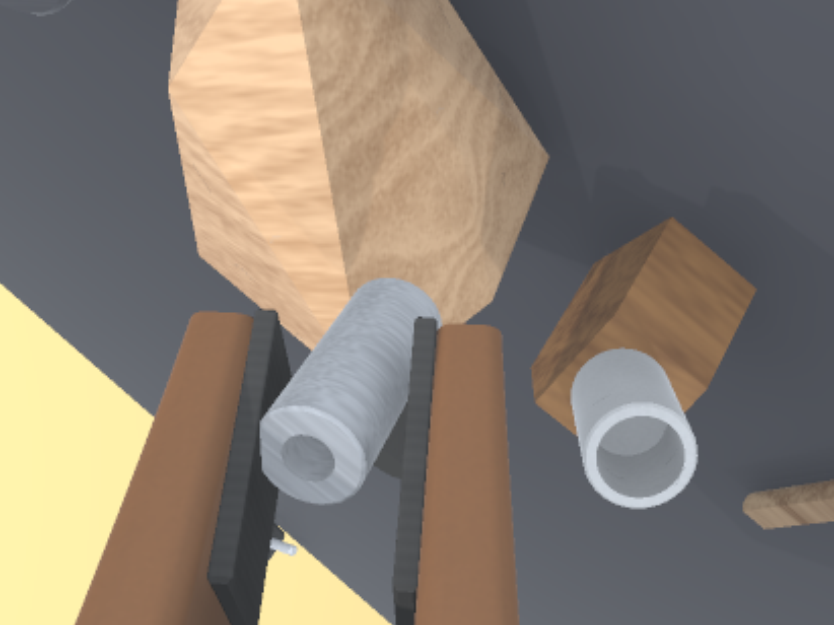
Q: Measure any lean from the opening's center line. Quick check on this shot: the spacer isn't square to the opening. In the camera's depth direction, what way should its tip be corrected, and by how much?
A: Away from the camera, 11°
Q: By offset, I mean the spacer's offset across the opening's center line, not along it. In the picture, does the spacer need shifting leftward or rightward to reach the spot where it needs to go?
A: It needs shifting rightward.
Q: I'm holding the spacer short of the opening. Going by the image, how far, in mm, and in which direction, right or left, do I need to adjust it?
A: 30.0 mm, right
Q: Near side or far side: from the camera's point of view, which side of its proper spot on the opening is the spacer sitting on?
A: Near side
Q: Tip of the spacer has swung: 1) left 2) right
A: 2
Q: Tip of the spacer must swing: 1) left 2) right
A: 1
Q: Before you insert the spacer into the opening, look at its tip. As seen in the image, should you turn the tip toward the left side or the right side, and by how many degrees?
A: The left side, 14 degrees
